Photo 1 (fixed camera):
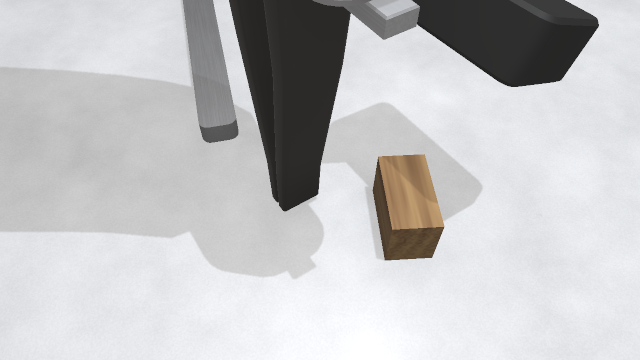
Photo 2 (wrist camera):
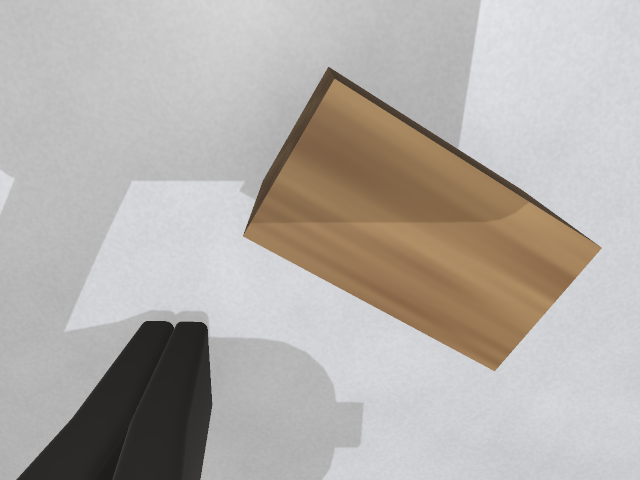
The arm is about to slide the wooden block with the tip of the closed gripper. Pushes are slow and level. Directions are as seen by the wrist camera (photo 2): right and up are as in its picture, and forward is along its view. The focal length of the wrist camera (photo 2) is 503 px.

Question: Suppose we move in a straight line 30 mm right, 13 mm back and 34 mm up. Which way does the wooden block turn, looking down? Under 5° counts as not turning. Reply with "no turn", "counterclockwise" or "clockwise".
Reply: clockwise
